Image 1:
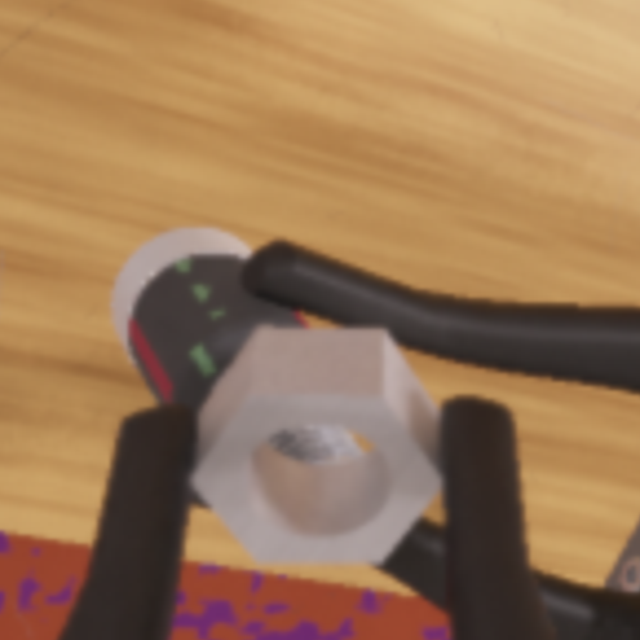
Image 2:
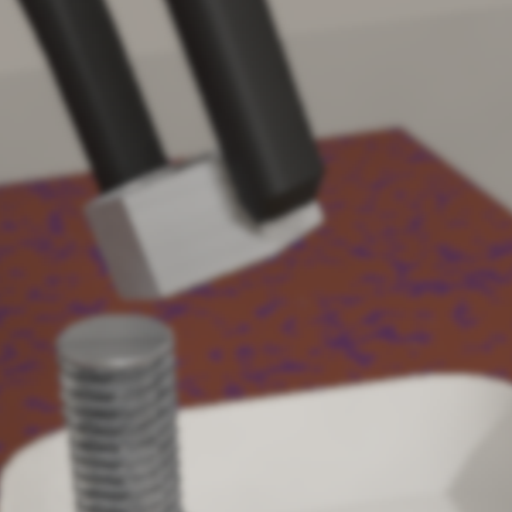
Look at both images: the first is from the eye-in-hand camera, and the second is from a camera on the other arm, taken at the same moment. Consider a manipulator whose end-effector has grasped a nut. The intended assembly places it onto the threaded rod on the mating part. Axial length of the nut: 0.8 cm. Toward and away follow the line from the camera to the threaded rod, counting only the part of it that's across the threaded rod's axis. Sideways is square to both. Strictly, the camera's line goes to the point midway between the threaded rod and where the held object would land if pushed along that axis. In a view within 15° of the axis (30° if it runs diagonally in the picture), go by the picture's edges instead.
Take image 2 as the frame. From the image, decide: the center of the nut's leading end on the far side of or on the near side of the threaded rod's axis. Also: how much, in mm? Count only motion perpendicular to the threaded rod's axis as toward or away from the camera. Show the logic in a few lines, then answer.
Image 2: leading end at [220, 261], threaded rod at [114, 337]
Image 1: leading end at [321, 411], threaded rod at [331, 510]
Let g be the gap along the axis, d the offset away from image 2's camera, and s the offset to the right in image 2
s ≈ 9.3 mm
In image 2 it looks 5.7 mm out along the axis: 0.91 g + 0.41 d - 0.02 s = 5.7
In image 1 it looks -6.8 mm out along the axis: 0.57 g - 0.66 d - 0.48 s = -6.8
Solving: g = 3.5 mm, d = 6.6 mm
So: far side, 6.6 mm

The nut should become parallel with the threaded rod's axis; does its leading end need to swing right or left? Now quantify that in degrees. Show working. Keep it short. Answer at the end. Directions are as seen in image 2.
Leading end at [220, 261]
10 mm back along its center line: [177, 148]
If it were straight, that would be at [217, 144]
The difference has a component of 39.0 px left
At about 12.2 px/mm, that's 39.0 / 12.2 = 3.2 mm
Its rear end leans asin(3.2 / 10) = 19° that way, so its leading end points right
So: left, 19 degrees

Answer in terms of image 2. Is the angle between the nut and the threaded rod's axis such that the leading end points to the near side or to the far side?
near side

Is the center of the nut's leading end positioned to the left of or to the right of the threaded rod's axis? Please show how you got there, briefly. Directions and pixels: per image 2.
Leading end at [220, 261], threaded rod at [114, 337]
Gap along the axis ≈ 3.5 mm
Pushed straight on, it lands at [222, 300]
Its miss has a component of 109.2 px right
Scale that way ≈ 11.8 px/mm
Offset = 109.2 / 11.8 = 9.3 mm
So: right

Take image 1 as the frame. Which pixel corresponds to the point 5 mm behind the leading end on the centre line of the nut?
[319, 452]

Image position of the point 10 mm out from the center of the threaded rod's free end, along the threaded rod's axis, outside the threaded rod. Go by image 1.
[372, 572]

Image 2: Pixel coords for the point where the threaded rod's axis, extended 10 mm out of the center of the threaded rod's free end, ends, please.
[104, 219]

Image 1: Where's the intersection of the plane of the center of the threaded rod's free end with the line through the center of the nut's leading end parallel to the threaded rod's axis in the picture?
[307, 392]
